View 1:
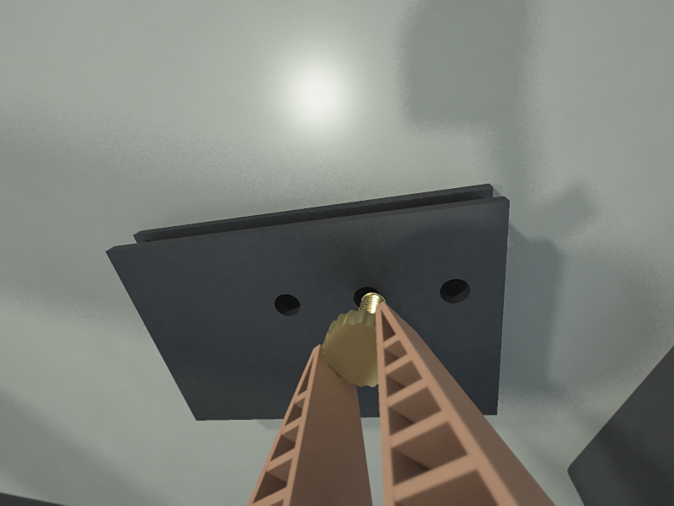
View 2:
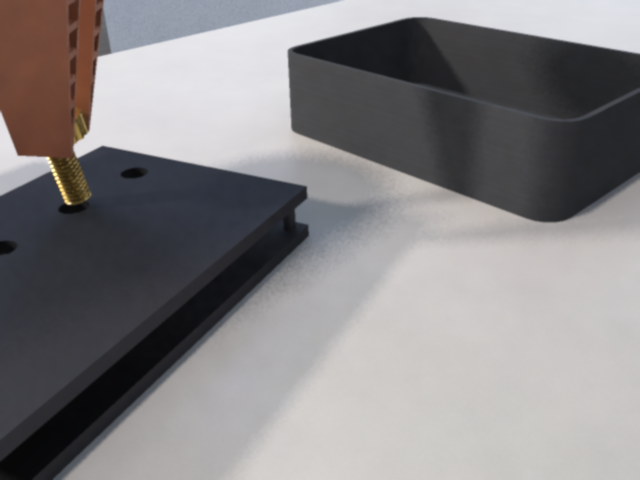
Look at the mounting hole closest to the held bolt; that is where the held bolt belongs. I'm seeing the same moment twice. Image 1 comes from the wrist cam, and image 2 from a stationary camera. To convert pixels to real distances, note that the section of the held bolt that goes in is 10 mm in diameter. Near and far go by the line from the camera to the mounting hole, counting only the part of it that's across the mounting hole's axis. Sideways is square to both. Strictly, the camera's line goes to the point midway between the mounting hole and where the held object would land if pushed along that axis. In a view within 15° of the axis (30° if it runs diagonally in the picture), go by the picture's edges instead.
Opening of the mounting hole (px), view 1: [367, 298]
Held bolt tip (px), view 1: [373, 303]
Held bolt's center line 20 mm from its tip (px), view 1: [365, 333]
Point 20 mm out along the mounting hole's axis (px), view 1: [365, 332]
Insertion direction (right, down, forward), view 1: [0.11, -0.45, 0.89]
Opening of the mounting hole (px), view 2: [73, 207]
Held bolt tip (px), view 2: [78, 198]
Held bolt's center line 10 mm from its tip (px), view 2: [68, 175]
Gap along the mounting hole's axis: 0.25 cm
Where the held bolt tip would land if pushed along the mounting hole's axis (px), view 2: [79, 204]
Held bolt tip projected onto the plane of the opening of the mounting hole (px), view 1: [373, 299]
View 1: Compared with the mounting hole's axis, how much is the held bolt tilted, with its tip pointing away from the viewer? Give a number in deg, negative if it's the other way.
4
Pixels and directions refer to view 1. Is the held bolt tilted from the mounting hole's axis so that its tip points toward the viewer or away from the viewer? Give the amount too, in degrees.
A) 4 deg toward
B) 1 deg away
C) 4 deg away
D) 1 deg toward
C
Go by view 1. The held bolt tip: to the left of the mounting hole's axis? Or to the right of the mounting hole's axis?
Right
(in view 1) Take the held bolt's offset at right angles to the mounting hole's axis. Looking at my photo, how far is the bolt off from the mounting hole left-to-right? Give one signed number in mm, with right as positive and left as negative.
+2.5 mm
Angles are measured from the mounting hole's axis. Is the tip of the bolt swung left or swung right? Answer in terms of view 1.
It's swung right.
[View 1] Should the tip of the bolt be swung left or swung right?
It should be swung left.
